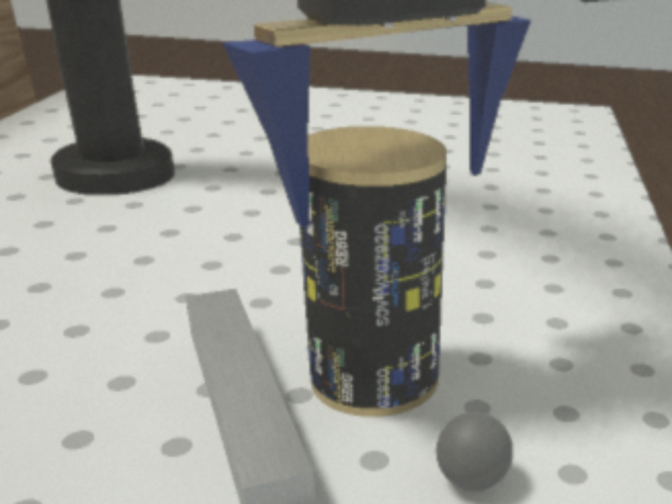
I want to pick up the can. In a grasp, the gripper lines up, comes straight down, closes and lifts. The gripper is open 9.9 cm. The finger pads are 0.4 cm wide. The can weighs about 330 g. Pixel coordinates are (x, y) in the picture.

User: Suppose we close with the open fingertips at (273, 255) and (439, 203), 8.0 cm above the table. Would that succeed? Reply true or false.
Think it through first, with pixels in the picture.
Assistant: Way in: clear.
The fingers overlap it by 4.2 cm from their tips.
Width at the pads: 6.4 cm
Once gripped, the pads press on it about 10° from head-on.
Weight: about 330 g
Center of mass: (373, 273), 1.1 cm horizontally from the middle of where it's gripped
The pads can hold that.
Answer: true
